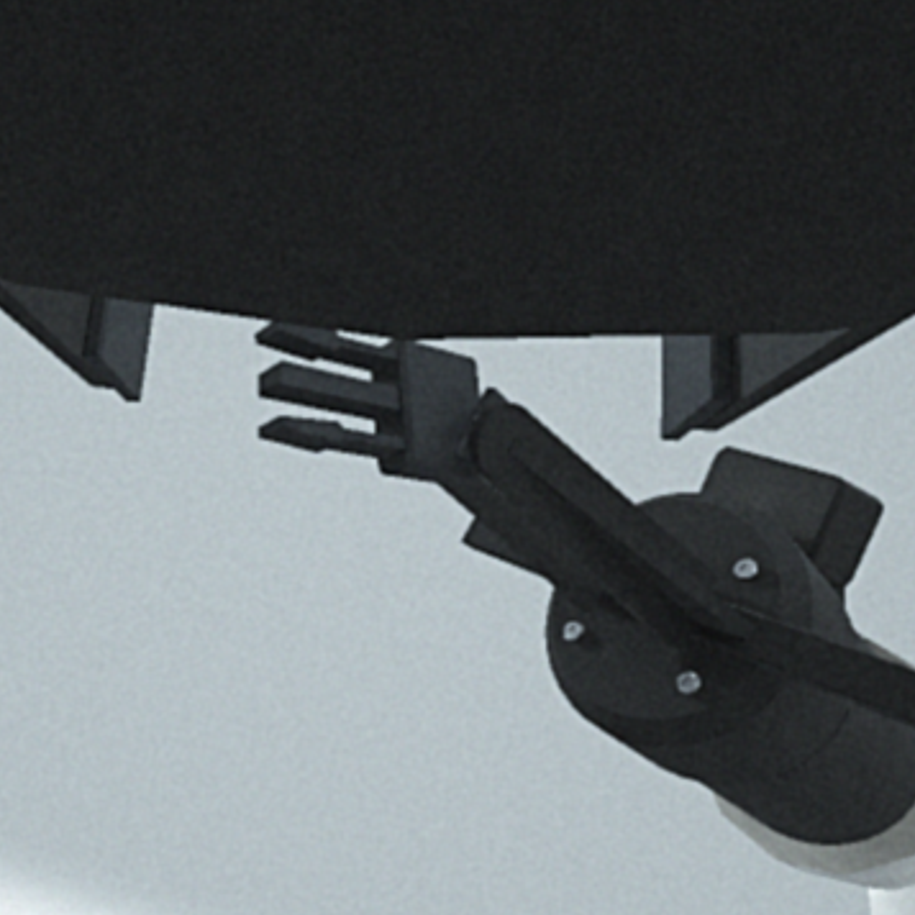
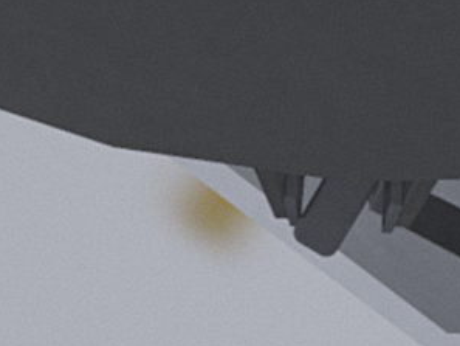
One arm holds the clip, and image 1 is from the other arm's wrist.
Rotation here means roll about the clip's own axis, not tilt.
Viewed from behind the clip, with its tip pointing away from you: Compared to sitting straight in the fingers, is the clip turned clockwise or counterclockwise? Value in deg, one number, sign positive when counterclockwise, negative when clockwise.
-27
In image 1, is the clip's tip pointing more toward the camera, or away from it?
Toward
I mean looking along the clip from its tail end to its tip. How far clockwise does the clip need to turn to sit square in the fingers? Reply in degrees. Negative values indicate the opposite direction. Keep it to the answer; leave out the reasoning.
-27
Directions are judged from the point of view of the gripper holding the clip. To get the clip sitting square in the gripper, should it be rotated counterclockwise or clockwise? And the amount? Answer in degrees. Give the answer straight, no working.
Counterclockwise, 27 degrees
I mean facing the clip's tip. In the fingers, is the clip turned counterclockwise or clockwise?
Counterclockwise
